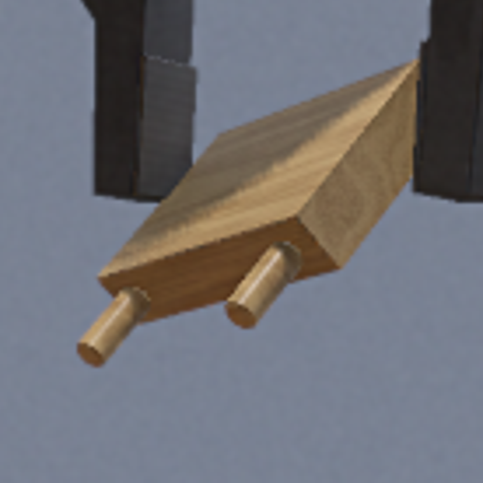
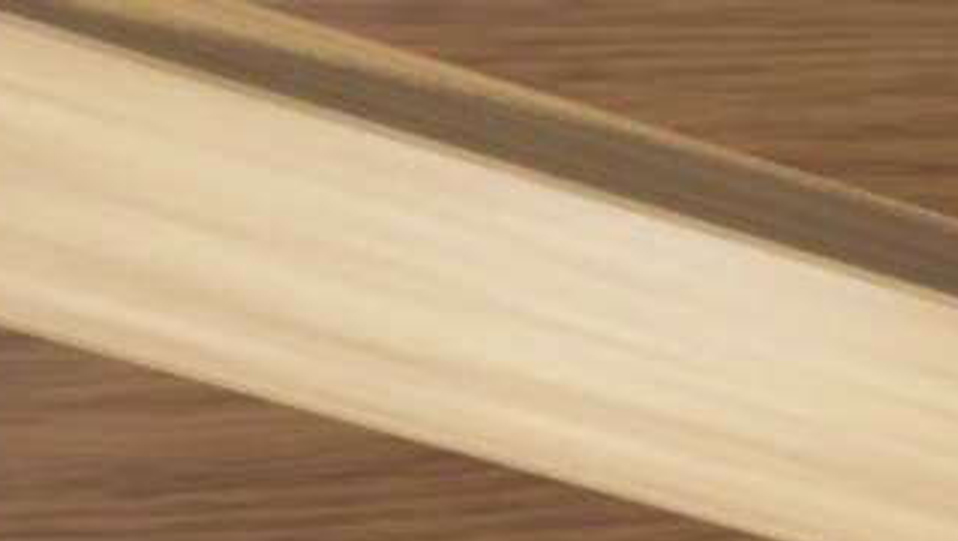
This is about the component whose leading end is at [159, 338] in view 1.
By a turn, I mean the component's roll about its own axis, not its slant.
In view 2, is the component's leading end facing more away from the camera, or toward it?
away
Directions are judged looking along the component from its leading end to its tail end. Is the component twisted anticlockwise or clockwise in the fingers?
anticlockwise
